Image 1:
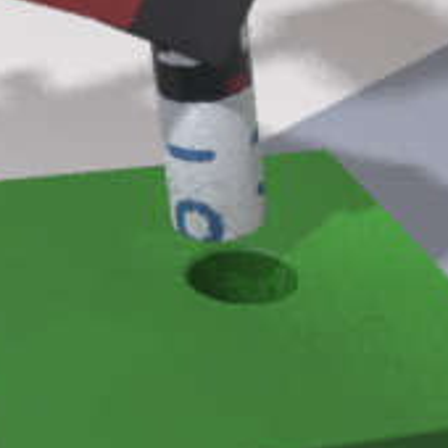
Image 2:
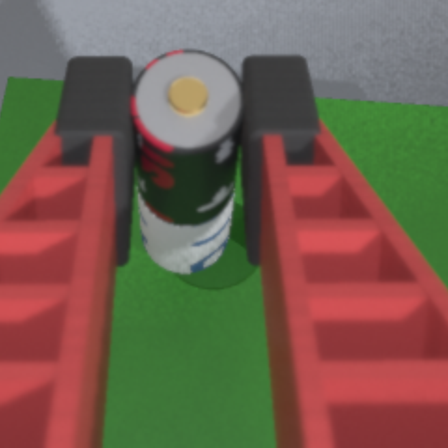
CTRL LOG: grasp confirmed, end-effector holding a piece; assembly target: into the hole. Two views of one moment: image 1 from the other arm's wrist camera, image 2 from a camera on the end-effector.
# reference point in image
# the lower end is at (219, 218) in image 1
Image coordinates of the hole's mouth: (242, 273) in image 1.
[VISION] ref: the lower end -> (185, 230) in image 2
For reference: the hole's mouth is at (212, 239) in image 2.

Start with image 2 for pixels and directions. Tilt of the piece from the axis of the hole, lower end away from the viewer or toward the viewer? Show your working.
If it were straight, the piece would be seen about 27° from end-on
It's seen about 18° from end-on
Its upper end leans 27 - 18 = 9° toward the viewer, so its lower end points away from the viewer
=> away
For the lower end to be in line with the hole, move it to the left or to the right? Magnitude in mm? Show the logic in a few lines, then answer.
Lower end at (185, 230), hole at (212, 239)
Gap along the axis ≈ 7.2 mm
Pushed straight in, it lands at (185, 250)
Its miss has a component of 27.3 px to the left
Scale that way ≈ 5.94 px/mm
Offset = 27.3 / 5.94 = 4.6 mm
=> 4.6 mm right
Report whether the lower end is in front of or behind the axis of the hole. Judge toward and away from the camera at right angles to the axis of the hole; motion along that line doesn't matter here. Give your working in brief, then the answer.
Image 2: lower end at (185, 230), hole at (212, 239)
Image 1: lower end at (219, 218), hole at (242, 273)
Let g be the gap along the axis, d the offset away from image 2's camera, and s the offset to the right in image 2
s ≈ -4.6 mm
In image 2 it looks 1.2 mm out along the axis: 0.45 g + 0.89 d + 0.02 s = 1.2
In image 1 it looks 7.9 mm out along the axis: 0.88 g + 0.19 d - 0.44 s = 7.9
Solving: g = 7.1 mm, d = -2.2 mm
=> in front
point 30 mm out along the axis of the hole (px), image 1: (250, 86)
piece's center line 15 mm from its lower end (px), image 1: (209, 129)
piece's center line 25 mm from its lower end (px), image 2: (186, 173)
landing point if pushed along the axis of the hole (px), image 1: (218, 261)
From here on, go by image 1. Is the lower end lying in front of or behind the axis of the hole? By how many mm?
3.4 mm behind
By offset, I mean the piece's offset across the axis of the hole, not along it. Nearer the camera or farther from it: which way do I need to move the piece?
Nearer the camera.
